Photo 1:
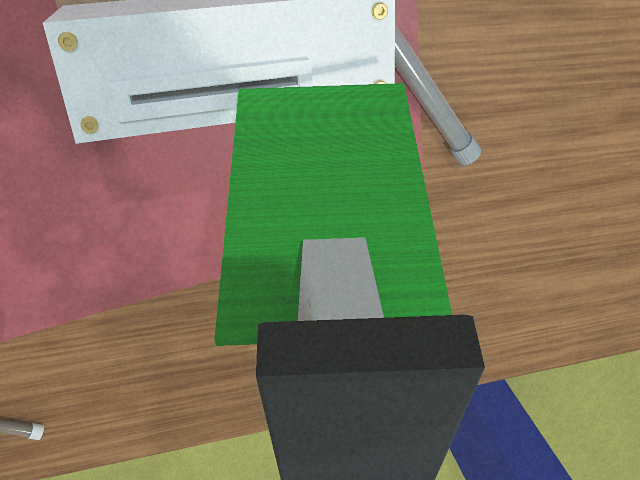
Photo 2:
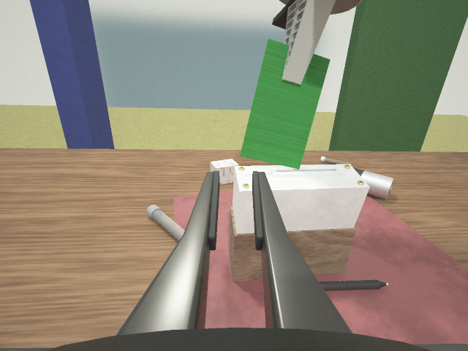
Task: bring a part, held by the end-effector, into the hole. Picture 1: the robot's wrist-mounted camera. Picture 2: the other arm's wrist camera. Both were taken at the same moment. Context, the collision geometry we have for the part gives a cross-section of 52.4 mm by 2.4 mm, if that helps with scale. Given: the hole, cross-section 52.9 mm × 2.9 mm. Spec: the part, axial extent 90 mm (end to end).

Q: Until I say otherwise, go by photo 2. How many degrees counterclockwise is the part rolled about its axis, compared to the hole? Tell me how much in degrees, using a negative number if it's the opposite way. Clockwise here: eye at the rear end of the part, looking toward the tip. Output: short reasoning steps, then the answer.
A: Across its tip, its midline runs from (240, 156) to (298, 169)
Matched to the hole, that would run from (240, 156) to (299, 169)
So it's rolled about 1° counterclockwise
Answer: 1
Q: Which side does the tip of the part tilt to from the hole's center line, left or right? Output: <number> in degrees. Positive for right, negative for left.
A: -5
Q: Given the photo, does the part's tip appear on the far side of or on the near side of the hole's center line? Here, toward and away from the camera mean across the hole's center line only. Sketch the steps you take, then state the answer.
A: Photo 2: tip at (270, 162), hole at (306, 170)
Photo 1: tip at (321, 88), hole at (216, 90)
Let g be the gap along the axis, d the offset away from photo 2's camera, and s the offset to the right in photo 2
s ≈ -30.9 mm
In photo 2 it looks -0.3 mm out along the axis: 0.86 g + 0.51 d + 0.04 s = -0.3
In photo 1 it looks 12.1 mm out along the axis: 0.25 g + 0.77 d - 0.58 s = 12.1
Solving: g = 6.9 mm, d = -9.8 mm
Answer: Near side
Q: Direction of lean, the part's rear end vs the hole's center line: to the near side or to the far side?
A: Far side
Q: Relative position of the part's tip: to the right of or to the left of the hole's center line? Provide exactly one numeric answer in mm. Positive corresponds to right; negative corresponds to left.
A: -30.9
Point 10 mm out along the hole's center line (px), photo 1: (220, 98)
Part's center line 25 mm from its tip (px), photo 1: (324, 140)
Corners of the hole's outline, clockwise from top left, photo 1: (129, 96), (297, 76), (298, 85), (131, 105)
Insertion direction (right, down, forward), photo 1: [-0.26, -0.45, 0.85]
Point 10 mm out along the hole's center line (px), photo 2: (309, 159)
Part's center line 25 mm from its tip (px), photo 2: (278, 132)
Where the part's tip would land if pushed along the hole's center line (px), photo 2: (269, 169)
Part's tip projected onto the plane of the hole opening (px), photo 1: (316, 83)
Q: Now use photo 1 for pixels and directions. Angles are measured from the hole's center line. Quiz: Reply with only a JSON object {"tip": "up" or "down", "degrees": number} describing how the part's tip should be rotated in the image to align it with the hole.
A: {"tip": "down", "degrees": 23}
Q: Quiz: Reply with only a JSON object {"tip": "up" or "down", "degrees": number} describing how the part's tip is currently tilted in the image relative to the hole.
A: {"tip": "up", "degrees": 23}
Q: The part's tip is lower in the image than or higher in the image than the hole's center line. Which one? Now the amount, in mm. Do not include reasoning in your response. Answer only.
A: 0.1 mm higher
